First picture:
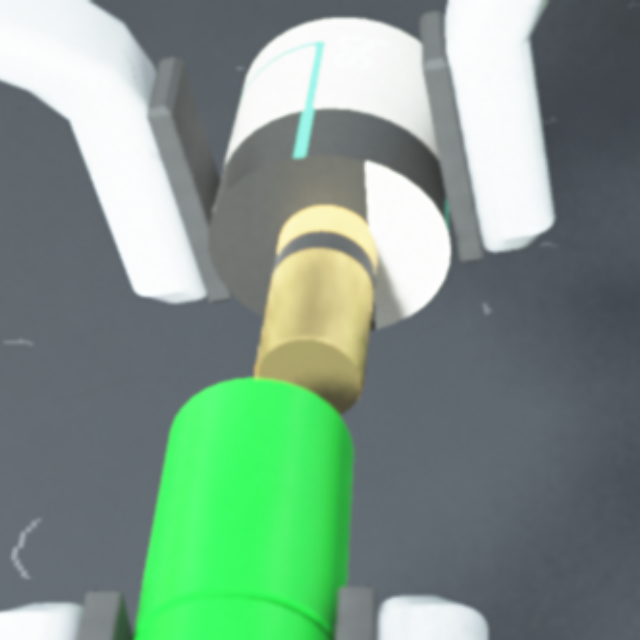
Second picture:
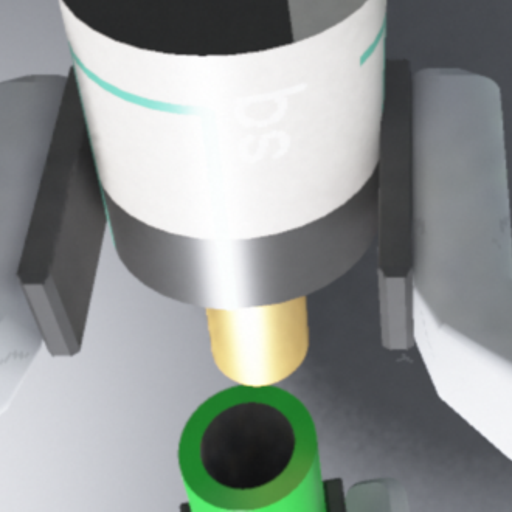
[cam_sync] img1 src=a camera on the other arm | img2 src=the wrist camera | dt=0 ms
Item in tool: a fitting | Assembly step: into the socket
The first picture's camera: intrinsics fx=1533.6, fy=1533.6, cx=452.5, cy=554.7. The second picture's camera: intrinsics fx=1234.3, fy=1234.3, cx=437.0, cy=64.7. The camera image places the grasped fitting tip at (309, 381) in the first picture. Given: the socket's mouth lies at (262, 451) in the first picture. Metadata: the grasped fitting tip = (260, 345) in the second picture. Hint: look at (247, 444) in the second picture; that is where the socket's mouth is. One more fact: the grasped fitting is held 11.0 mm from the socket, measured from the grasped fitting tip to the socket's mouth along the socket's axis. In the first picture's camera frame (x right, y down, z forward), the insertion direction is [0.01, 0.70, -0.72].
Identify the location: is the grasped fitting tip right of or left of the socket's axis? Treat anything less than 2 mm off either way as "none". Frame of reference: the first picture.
right

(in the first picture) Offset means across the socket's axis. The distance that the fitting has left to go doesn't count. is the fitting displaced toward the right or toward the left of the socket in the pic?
toward the right

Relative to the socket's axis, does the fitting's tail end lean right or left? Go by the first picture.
right

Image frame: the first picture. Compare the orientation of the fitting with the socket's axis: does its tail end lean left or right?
right

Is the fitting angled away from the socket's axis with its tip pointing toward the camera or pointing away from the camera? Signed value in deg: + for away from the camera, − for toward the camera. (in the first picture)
-0.2

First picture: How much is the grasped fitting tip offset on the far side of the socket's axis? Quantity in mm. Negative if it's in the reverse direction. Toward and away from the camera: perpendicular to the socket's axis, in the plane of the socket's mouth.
2.4

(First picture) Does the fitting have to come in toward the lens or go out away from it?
in

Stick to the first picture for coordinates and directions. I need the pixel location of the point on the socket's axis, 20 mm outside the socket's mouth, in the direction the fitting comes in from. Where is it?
(282, 278)

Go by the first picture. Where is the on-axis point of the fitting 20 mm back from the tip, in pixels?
(331, 231)

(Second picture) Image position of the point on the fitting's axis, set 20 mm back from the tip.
(245, 189)

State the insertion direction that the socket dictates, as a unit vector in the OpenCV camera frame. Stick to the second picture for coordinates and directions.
[-0.01, 0.70, 0.71]

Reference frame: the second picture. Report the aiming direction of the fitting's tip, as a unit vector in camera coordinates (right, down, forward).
[-0.05, 0.71, 0.70]

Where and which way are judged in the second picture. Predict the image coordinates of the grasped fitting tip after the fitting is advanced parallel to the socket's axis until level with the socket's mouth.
(271, 412)

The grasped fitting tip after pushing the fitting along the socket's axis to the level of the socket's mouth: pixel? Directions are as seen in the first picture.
(300, 482)

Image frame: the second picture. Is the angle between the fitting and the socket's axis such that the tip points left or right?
left
